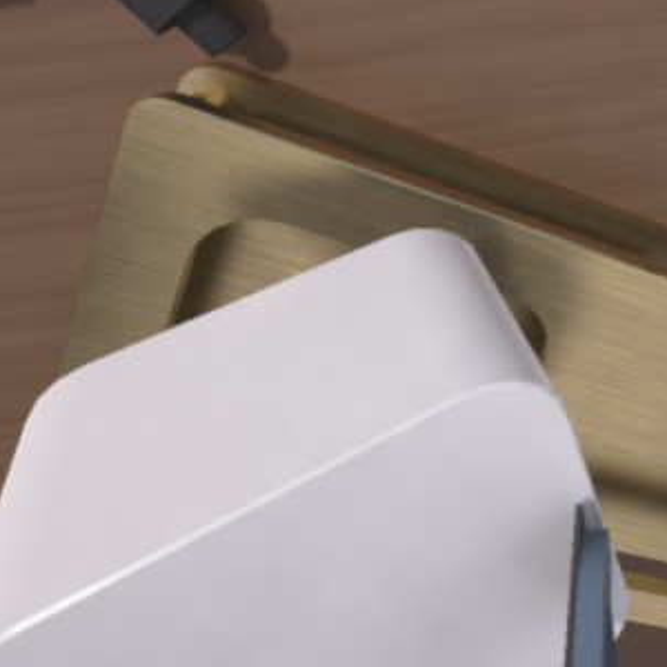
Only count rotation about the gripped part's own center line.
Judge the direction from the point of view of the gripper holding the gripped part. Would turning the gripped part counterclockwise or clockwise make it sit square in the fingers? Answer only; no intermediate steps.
clockwise
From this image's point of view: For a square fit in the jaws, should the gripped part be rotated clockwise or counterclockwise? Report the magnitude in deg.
clockwise, 10 degrees
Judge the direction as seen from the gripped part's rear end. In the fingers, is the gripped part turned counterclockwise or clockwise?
counterclockwise
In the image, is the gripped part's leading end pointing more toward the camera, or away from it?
away
